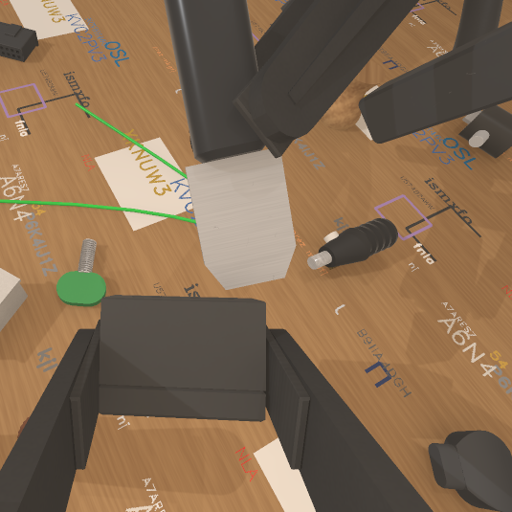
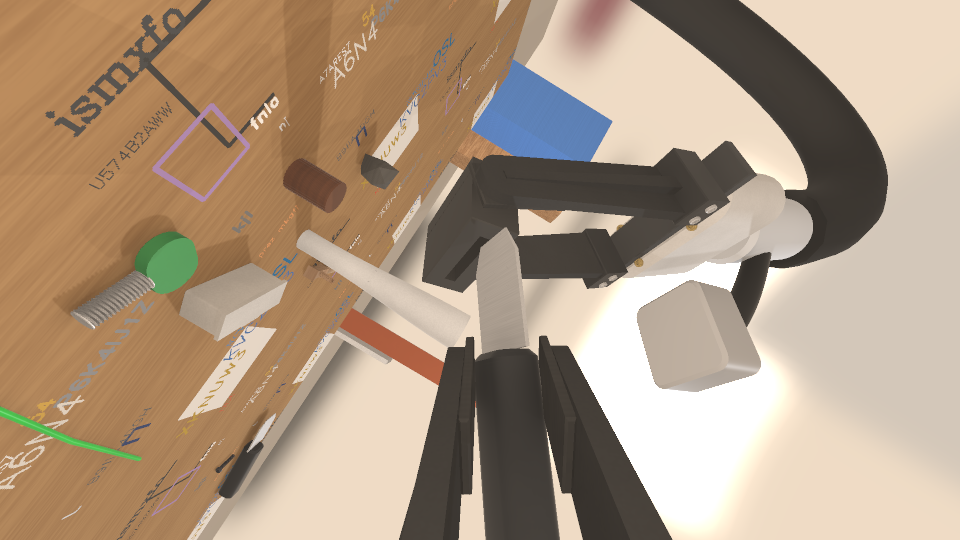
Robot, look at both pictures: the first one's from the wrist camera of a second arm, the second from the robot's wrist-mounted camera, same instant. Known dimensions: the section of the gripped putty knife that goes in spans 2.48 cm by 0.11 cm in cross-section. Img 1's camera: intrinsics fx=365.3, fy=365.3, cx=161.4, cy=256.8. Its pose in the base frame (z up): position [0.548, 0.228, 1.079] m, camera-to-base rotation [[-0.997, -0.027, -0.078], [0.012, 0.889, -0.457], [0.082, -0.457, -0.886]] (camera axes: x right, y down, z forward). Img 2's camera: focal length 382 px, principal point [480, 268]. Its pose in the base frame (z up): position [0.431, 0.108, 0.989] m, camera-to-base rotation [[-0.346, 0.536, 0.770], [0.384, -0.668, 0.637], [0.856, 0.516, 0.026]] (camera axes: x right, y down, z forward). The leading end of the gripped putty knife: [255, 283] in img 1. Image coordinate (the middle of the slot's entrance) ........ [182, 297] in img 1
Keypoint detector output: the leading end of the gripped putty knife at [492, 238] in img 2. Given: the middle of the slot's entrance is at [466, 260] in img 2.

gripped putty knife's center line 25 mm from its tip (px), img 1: [238, 192]
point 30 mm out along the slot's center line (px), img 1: [184, 188]
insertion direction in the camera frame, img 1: [-0.02, 1.00, -0.06]
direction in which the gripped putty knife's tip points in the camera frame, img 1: [0.21, 0.97, 0.14]
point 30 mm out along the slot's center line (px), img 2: [463, 340]
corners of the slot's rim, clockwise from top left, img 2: [480, 236], [491, 240], [454, 281], [444, 278]
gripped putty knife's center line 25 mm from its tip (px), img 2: [500, 319]
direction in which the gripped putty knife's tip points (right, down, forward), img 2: [-0.08, -0.95, 0.31]
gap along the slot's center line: 4.2 mm
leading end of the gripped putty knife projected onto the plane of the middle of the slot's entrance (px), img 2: [492, 227]
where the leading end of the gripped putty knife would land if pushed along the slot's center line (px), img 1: [254, 299]
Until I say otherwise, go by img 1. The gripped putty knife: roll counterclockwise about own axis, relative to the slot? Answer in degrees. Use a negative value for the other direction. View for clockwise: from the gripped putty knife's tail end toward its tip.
3
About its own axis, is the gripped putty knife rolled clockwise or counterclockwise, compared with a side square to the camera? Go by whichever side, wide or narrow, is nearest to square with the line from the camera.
counterclockwise
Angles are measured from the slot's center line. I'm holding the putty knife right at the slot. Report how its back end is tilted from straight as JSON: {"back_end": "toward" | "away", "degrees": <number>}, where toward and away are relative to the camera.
{"back_end": "toward", "degrees": 14}
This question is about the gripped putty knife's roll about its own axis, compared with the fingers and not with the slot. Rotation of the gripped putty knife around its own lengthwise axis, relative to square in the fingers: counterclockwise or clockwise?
clockwise
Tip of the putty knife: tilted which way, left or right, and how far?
11° to the right
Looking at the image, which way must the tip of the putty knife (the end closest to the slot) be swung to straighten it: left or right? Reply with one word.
left
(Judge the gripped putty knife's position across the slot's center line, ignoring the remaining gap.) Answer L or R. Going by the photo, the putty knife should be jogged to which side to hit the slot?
L
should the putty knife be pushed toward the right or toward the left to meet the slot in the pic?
toward the left
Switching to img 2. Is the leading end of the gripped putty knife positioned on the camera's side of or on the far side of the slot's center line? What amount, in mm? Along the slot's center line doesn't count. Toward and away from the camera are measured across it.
17.5 mm to the camera's side
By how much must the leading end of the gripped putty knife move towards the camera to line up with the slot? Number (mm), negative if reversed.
-17.5
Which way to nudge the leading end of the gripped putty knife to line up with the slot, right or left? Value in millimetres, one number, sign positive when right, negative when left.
-8.5
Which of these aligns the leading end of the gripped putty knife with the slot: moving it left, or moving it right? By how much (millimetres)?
8.5 mm left
